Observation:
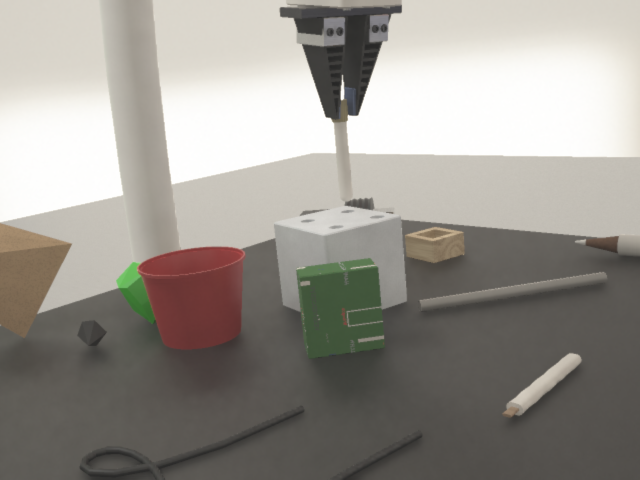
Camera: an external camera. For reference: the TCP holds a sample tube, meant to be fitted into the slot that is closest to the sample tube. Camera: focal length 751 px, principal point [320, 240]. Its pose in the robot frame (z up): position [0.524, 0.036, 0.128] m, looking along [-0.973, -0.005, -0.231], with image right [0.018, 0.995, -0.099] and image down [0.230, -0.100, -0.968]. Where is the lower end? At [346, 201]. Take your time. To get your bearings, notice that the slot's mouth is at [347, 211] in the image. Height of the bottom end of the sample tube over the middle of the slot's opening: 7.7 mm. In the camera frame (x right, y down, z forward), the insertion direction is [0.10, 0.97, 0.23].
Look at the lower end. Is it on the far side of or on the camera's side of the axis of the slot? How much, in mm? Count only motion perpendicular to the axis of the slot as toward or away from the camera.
Can't tell exactly from this view: probably between 5.0 mm to the camera's side and 11.0 mm to the far side. A closer look or another angle would help.
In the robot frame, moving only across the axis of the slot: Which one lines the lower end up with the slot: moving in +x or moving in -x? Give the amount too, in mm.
Hard to tell from this view: probably between 15.0 mm -x and 0.0 mm. I'd look again from closer, or from another side.
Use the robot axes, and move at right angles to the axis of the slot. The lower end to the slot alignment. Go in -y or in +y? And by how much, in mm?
+y, 0.1 mm
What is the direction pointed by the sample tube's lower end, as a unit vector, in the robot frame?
[-0.01, -0.01, -1.00]
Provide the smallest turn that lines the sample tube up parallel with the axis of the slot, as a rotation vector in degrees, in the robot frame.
[0, -1, 0]
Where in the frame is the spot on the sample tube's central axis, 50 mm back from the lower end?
[340, 129]
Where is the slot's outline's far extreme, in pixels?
[347, 210]
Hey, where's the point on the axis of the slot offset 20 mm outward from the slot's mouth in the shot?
[344, 183]
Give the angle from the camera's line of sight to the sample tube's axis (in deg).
79°
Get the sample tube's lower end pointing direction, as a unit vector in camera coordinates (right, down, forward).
[0.09, 0.97, 0.24]
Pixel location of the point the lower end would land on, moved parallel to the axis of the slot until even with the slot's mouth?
[347, 212]
